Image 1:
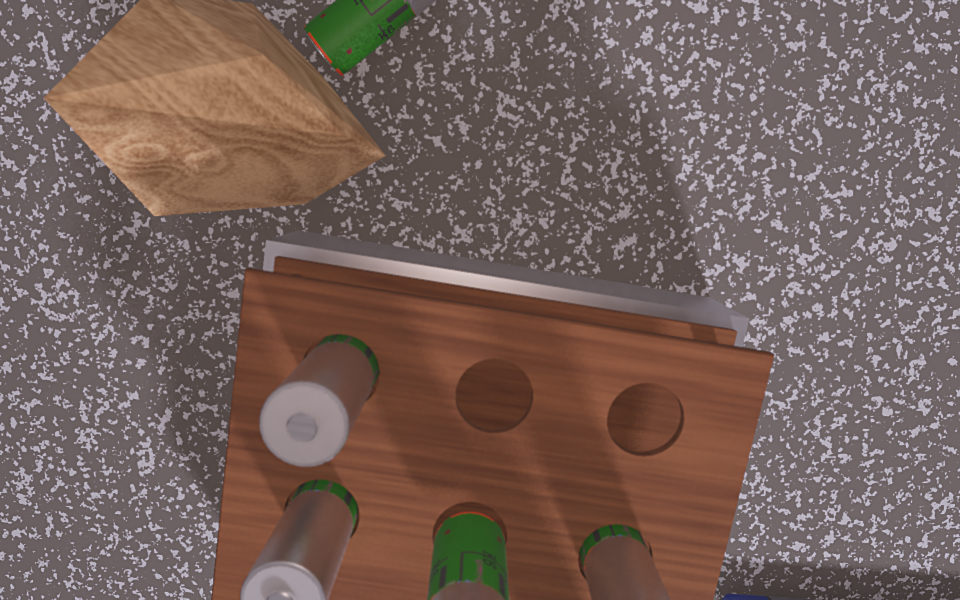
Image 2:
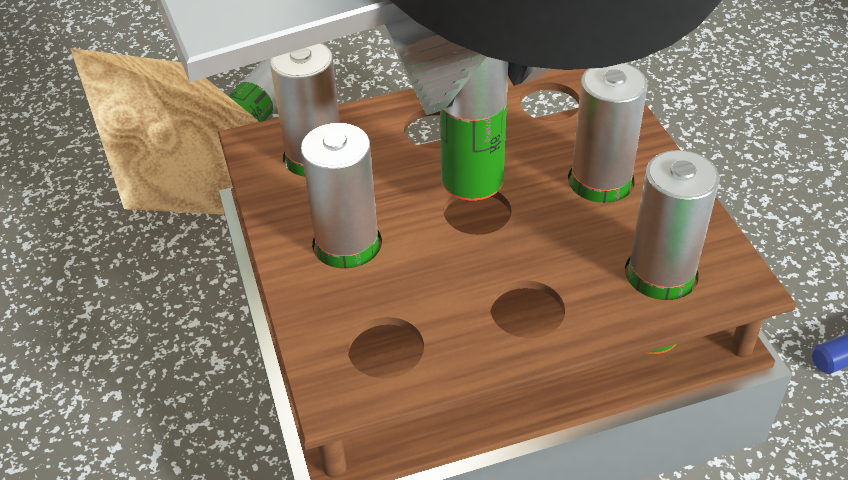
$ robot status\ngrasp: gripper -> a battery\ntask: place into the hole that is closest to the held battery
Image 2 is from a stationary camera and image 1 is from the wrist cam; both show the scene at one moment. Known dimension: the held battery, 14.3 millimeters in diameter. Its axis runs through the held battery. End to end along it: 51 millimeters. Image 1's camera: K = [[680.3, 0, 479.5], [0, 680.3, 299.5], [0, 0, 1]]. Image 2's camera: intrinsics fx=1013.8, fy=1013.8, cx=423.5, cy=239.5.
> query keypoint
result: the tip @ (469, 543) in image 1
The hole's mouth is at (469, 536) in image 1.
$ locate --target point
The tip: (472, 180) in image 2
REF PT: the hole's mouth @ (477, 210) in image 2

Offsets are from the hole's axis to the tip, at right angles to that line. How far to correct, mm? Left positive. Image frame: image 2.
-1.2 mm
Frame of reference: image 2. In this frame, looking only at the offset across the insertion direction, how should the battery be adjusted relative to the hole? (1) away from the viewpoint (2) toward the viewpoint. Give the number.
2
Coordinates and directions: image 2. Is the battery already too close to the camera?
No
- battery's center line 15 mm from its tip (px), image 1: (468, 588)
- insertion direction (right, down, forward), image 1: [0.00, -0.18, 0.98]
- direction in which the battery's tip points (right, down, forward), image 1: [0.00, -0.18, 0.98]
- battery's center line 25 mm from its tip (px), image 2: (473, 93)
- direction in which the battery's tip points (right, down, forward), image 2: [0.03, 0.69, 0.72]
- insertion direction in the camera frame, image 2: [0.03, 0.69, 0.72]
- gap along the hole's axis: 7.4 mm
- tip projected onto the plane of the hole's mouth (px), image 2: (472, 203)
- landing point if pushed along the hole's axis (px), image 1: (470, 525)
